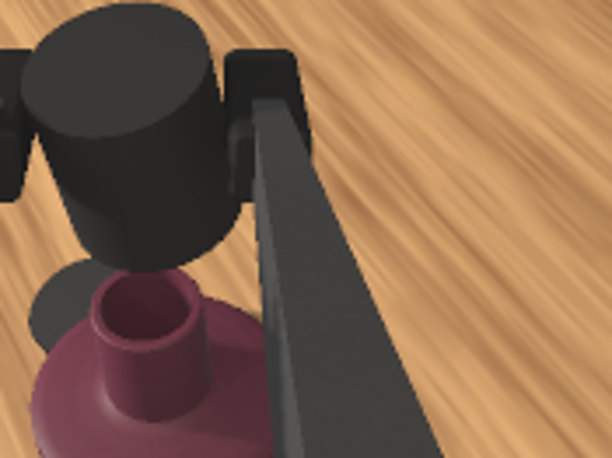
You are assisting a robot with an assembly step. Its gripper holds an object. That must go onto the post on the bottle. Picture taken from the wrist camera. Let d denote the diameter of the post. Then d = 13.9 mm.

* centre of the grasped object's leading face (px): [158, 204]
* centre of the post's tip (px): [146, 304]
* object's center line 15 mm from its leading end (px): [128, 110]
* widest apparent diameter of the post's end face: 114 px
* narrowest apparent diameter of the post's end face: 86 px
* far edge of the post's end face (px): [139, 262]
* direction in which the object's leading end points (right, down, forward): [0.19, 0.71, 0.68]
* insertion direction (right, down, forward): [0.10, 0.76, 0.65]
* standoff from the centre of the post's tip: 21.5 mm
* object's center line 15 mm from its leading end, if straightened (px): [142, 102]
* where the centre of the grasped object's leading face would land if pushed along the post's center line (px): [177, 330]
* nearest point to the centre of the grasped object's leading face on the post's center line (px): [124, 179]

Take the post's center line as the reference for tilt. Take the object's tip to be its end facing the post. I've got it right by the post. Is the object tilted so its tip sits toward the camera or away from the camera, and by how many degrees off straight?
Tip away from the camera, 3°

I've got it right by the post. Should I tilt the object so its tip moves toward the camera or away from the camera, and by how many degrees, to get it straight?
Tip toward the camera, 3°

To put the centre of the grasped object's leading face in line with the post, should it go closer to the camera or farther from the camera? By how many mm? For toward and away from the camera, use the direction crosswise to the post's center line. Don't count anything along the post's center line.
4.8 mm farther

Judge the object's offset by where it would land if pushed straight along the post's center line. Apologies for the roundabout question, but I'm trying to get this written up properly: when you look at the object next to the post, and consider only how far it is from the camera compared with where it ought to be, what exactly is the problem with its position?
It's too close to the camera
